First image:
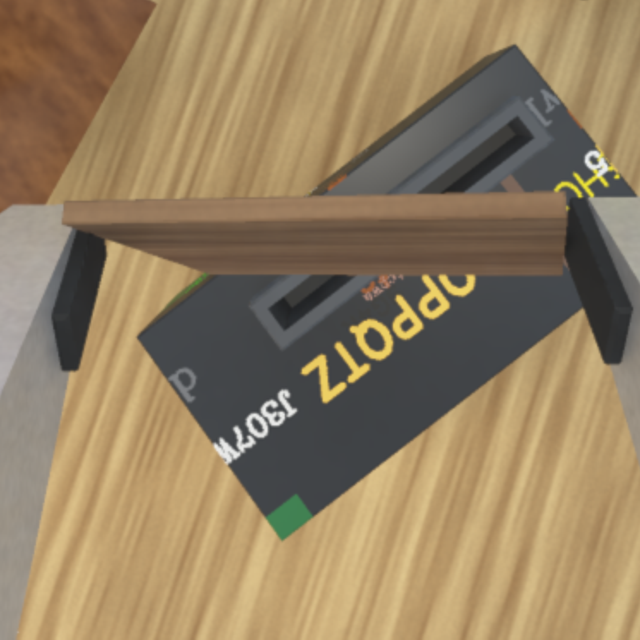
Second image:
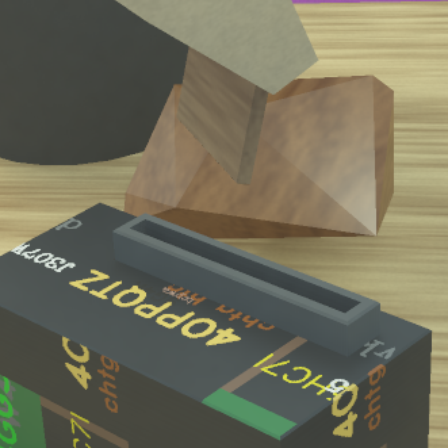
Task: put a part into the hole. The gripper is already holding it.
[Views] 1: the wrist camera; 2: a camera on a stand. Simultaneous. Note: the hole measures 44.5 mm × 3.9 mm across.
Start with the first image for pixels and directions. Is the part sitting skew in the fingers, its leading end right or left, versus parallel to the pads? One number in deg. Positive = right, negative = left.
14
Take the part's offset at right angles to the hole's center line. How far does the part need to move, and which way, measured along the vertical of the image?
3 mm toward the top
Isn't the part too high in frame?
No
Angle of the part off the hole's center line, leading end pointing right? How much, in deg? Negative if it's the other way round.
11
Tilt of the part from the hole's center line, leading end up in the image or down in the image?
Down
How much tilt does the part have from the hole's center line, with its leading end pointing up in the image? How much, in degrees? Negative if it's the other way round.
-16
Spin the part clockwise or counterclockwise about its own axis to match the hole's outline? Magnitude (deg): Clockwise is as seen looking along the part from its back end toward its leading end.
Counterclockwise, 37°
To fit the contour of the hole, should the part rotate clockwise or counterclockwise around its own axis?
Counterclockwise
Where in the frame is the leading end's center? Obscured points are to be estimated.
(378, 266)
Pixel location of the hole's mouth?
(401, 223)
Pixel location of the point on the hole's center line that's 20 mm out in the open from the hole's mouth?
(409, 242)
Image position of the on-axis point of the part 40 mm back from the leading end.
(297, 208)
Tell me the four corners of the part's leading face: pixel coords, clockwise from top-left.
(211, 258), (560, 257), (562, 275), (210, 274)
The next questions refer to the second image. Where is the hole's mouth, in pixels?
(238, 263)
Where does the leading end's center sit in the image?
(209, 148)
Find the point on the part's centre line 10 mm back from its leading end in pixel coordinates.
(222, 85)
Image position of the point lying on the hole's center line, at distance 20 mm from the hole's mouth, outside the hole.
(233, 148)
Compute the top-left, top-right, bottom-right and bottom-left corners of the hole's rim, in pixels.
(129, 228), (145, 219), (361, 302), (345, 313)
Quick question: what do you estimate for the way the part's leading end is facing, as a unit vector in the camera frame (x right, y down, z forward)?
[-0.15, 0.94, 0.31]
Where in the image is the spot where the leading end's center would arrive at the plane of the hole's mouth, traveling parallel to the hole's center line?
(215, 254)
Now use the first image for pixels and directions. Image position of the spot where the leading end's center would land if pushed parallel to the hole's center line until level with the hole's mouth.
(375, 244)
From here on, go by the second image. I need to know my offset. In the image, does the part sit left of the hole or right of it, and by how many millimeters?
Left of it, 4 mm
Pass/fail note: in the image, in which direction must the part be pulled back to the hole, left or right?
Right
